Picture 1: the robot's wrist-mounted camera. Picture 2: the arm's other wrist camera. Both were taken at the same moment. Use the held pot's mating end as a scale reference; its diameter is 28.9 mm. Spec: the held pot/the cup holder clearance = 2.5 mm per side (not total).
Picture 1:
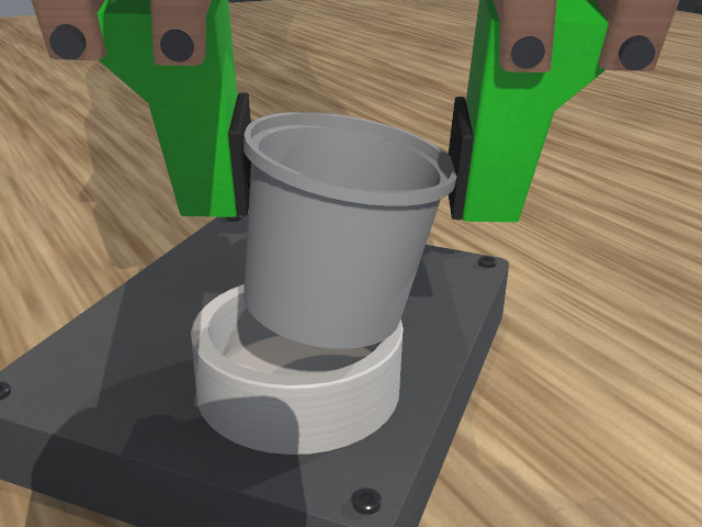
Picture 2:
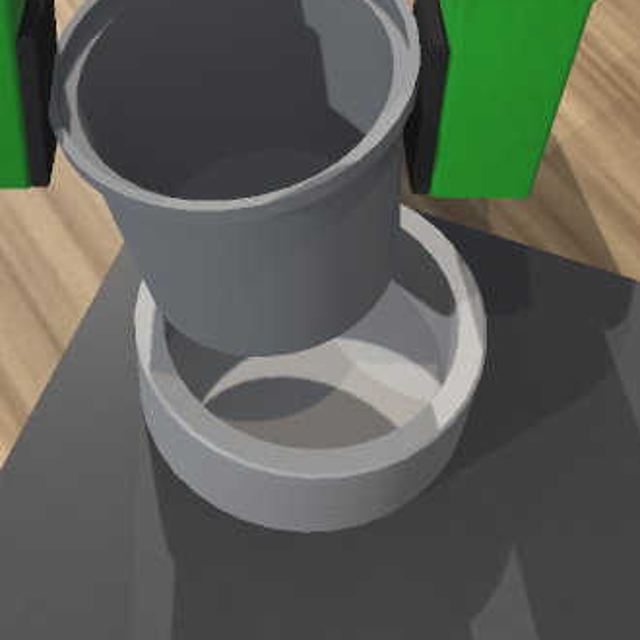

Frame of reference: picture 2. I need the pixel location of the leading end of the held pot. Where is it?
(270, 246)

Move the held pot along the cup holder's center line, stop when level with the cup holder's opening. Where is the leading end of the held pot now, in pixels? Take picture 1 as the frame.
(322, 336)

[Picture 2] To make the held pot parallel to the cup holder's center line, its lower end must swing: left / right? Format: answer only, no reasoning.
left

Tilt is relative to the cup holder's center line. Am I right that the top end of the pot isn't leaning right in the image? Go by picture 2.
Yes

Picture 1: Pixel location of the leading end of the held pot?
(322, 302)

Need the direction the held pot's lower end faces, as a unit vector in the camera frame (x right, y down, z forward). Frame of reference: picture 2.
[0.15, 0.57, 0.81]

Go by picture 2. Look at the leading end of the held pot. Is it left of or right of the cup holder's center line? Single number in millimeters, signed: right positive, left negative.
-5.3

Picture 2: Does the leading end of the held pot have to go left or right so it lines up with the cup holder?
right

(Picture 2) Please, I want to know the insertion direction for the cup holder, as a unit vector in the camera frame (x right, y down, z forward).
[-0.01, 0.56, 0.83]

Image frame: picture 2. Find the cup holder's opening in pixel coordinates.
(311, 315)

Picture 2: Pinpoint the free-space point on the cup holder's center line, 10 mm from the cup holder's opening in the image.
(316, 266)

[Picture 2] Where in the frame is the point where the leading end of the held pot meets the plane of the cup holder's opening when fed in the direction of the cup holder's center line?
(267, 282)

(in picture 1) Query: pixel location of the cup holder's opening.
(297, 323)

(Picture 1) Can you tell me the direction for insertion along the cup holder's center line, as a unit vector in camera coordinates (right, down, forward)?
[-0.02, 0.89, 0.45]

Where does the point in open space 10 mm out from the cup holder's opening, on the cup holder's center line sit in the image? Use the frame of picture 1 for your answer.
(297, 277)

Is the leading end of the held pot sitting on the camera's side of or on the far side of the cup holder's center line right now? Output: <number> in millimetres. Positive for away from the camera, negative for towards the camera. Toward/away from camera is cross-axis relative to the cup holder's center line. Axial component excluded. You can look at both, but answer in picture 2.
4.0

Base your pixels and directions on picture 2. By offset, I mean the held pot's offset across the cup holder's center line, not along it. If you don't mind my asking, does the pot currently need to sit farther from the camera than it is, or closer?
closer

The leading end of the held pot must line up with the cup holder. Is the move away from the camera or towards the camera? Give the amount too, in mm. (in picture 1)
away, 4.7 mm
